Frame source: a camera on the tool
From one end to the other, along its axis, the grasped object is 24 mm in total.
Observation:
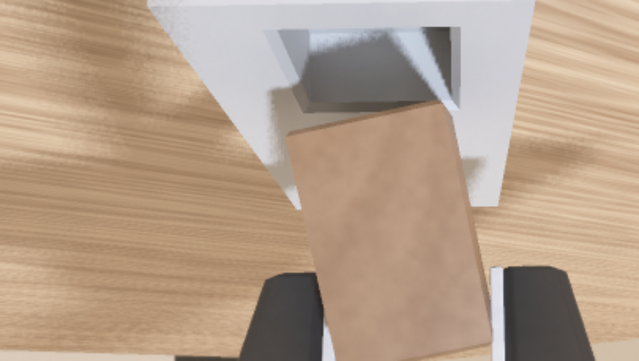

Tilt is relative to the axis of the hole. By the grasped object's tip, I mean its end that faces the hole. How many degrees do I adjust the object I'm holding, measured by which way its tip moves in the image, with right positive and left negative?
12°
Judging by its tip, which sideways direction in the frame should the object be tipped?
Right
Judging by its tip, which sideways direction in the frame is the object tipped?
Left
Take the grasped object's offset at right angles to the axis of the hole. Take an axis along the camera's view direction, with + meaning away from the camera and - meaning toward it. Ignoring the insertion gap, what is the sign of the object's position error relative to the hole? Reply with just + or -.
+
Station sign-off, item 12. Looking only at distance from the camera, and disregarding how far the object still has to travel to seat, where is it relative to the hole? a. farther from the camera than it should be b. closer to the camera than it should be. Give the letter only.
a
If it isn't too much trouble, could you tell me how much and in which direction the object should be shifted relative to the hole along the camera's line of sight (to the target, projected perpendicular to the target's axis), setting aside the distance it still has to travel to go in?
3.0 mm toward the camera
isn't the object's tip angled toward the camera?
yes
